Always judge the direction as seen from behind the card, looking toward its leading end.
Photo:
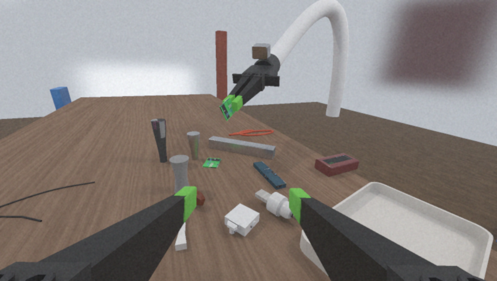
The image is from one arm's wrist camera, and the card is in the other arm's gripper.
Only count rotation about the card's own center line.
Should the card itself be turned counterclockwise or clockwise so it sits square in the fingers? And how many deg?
Counterclockwise, 19.8°
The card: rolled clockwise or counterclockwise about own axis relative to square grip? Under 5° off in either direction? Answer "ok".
Clockwise
